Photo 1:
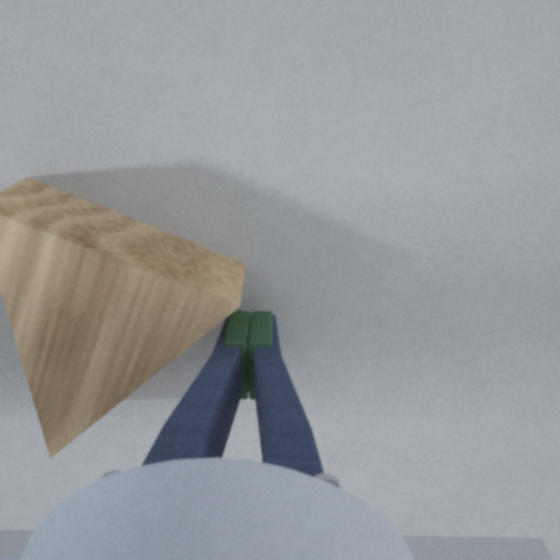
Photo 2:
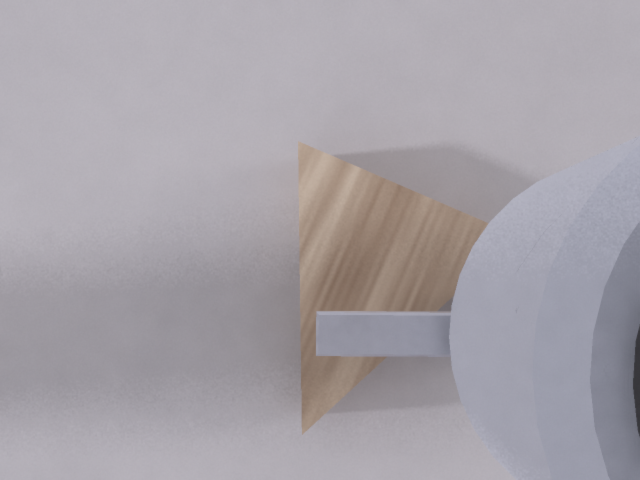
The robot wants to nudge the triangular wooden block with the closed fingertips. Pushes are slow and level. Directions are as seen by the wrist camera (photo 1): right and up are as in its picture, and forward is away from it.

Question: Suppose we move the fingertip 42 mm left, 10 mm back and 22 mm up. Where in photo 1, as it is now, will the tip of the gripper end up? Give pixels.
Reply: (110, 270)

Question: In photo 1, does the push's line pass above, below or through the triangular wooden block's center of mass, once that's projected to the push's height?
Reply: Above it

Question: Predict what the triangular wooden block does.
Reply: It slides, and turns counterclockwise by about 45° (seen from above).

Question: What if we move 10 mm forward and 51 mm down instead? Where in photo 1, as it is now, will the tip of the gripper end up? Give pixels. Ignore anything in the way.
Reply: (253, 481)

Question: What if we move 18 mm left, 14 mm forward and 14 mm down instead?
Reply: (201, 374)
